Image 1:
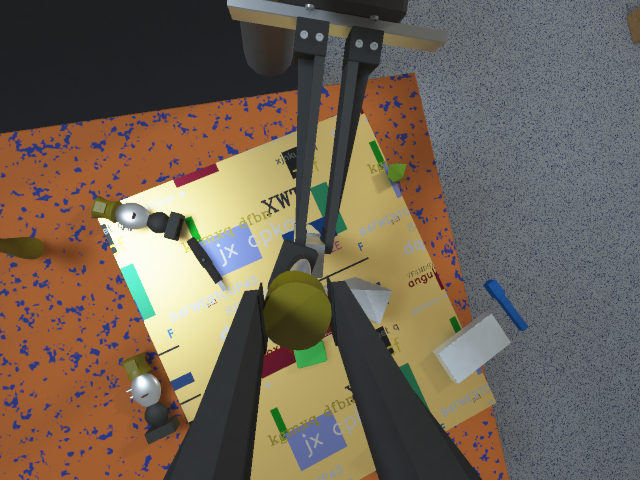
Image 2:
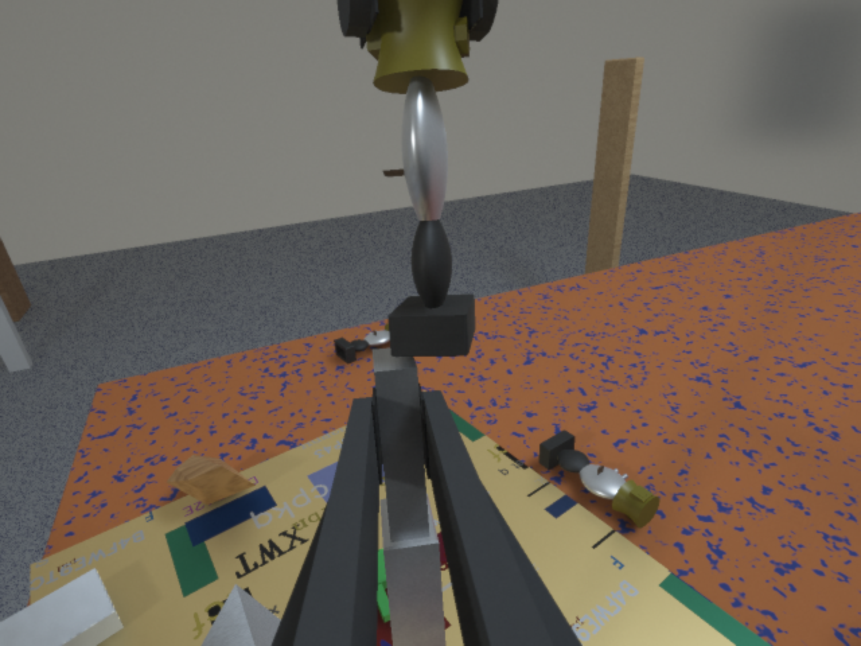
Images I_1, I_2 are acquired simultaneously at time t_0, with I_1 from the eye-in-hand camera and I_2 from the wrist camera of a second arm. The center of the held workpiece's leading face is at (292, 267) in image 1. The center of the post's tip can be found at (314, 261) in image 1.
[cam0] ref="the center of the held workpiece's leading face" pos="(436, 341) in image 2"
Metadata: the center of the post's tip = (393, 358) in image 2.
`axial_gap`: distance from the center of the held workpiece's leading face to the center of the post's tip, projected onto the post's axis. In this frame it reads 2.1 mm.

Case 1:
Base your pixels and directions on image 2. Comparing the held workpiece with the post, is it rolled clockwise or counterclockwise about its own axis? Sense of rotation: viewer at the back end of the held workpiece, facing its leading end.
clockwise
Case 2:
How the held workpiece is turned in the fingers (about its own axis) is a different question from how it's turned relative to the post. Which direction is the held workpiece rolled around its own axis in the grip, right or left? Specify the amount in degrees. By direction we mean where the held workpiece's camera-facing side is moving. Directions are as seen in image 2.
left, 25.5°
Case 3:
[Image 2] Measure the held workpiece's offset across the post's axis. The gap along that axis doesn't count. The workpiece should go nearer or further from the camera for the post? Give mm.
Nearer, 5.2 mm.
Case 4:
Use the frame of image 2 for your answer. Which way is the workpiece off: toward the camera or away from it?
Away from the camera, 5.2 mm.
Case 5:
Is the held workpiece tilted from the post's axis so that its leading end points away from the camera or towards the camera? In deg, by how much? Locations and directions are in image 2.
towards, 1.0°
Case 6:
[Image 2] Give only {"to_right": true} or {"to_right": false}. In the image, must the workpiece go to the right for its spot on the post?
{"to_right": false}
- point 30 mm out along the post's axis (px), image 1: (319, 271)
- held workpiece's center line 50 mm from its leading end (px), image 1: (294, 290)
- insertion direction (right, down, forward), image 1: [-0.10, -0.13, 0.99]
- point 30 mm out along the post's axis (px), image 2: (383, 244)
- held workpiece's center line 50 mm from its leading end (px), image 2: (425, 149)
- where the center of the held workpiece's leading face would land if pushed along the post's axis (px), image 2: (437, 348)
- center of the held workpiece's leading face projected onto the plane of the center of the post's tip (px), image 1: (292, 266)
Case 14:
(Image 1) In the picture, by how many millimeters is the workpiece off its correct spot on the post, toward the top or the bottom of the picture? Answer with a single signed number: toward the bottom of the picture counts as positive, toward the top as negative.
+3.2 mm
